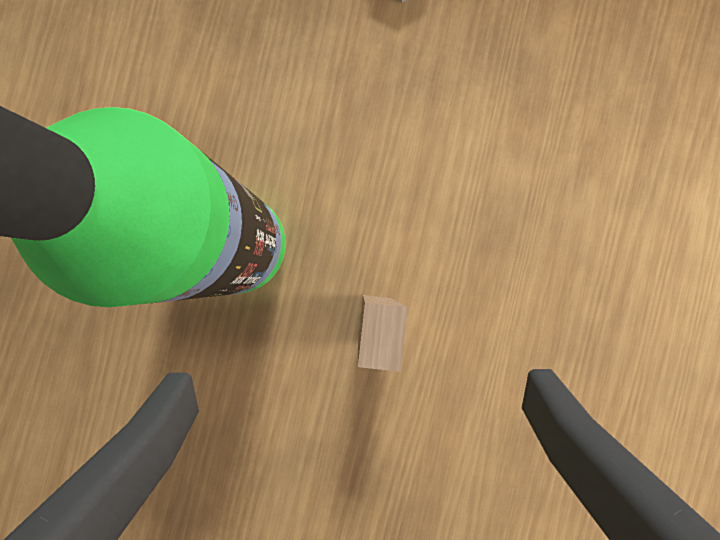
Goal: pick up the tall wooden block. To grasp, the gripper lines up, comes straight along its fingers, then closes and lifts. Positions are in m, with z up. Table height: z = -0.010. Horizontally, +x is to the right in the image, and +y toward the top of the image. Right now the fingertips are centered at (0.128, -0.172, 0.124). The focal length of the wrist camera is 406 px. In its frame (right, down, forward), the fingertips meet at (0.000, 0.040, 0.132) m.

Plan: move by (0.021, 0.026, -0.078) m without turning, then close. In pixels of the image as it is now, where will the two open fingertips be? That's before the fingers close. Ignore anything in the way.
(296, 301) and (502, 299)

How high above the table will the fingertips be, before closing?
0.056 m

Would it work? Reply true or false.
true
